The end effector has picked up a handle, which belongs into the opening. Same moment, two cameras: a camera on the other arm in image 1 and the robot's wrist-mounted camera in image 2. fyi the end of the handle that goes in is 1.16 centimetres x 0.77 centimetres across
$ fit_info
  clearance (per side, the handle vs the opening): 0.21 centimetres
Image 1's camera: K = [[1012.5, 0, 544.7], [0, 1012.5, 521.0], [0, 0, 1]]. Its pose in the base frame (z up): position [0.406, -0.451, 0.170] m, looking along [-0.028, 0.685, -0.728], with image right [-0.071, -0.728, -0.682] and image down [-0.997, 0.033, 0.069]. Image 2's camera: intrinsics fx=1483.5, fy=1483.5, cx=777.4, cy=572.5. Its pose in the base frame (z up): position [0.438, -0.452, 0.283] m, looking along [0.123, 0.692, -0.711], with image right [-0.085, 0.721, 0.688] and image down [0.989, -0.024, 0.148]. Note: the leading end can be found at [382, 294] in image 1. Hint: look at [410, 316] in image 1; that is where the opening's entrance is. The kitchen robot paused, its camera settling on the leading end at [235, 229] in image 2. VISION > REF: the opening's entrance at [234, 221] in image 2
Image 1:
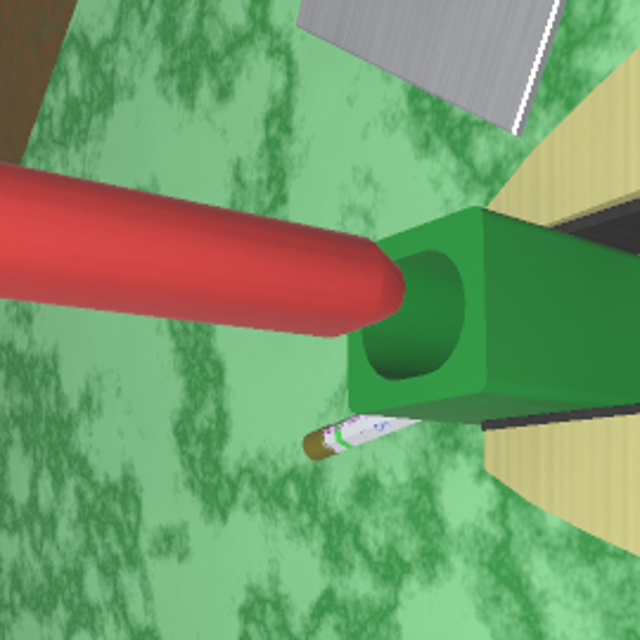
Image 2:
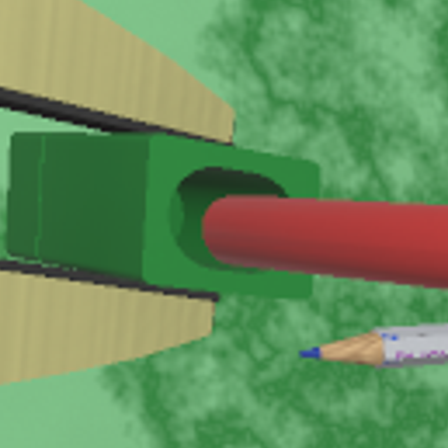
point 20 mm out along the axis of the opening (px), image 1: [221, 281]
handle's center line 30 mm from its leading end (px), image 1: [35, 238]
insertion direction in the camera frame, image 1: [0.69, 0.00, 0.73]
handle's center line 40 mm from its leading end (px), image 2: [426, 245]
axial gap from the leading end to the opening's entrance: 4.9 mm
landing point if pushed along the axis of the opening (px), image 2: [217, 227]
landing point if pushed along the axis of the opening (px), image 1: [423, 302]

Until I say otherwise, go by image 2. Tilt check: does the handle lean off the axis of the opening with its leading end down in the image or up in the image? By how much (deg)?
down, 1°

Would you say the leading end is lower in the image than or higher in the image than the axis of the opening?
lower

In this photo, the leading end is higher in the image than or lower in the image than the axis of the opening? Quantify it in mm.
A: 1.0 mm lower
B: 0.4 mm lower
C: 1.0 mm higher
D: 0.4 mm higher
A

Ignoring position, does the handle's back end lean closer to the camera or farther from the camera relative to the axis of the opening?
farther

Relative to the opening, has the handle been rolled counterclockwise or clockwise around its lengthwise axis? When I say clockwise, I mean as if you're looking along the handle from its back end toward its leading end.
counterclockwise

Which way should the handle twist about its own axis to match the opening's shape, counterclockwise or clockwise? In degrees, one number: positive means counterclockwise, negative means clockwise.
-8

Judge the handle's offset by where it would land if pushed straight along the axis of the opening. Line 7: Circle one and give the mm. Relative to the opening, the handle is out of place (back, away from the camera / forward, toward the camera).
Forward, toward the camera, 2.1 mm

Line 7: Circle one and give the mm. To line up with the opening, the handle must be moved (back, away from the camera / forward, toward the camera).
Back, away from the camera, 2.1 mm

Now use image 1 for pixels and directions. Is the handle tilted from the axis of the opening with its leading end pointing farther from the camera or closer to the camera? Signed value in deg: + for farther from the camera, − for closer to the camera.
-2

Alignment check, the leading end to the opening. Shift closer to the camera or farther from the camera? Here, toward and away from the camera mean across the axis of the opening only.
farther

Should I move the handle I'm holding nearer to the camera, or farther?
I should move it farther.
